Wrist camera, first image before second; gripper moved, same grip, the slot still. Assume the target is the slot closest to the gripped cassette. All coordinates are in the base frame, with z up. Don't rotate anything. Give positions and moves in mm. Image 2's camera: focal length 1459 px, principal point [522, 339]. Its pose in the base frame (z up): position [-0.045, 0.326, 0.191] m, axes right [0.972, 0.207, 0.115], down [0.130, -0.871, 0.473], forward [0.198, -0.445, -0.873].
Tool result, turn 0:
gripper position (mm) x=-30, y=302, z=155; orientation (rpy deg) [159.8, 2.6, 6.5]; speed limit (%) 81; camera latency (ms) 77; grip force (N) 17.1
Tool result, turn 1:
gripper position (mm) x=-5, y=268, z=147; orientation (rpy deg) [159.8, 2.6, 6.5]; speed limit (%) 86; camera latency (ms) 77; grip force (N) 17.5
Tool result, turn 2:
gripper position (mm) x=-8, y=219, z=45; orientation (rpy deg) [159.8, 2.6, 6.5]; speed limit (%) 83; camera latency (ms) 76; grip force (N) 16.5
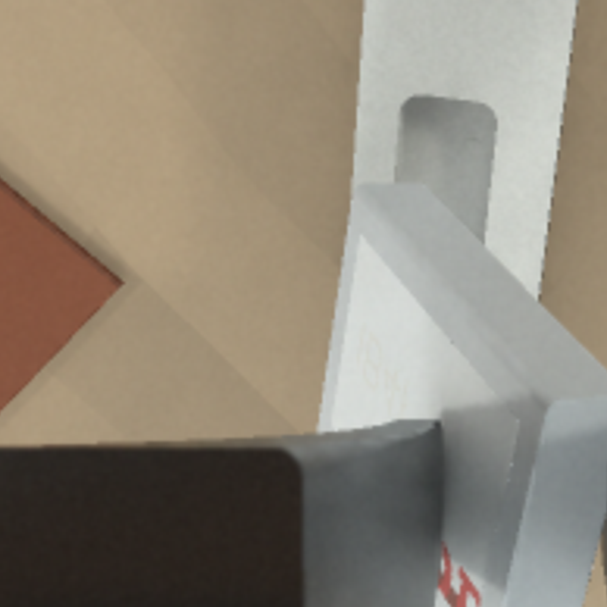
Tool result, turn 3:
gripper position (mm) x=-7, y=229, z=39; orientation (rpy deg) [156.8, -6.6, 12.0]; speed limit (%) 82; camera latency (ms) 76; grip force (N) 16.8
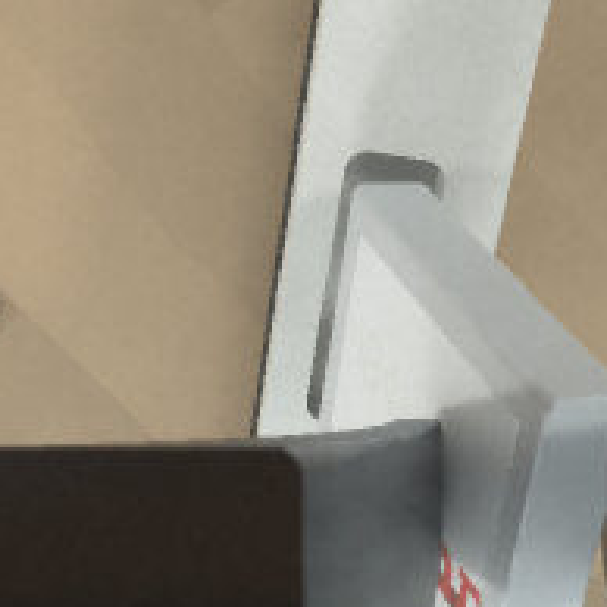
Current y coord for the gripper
229
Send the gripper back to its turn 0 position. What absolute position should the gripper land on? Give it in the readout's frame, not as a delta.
x=-30, y=302, z=155
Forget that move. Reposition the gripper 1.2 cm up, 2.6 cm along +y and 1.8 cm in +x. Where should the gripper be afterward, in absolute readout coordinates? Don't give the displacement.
x=11, y=255, z=51
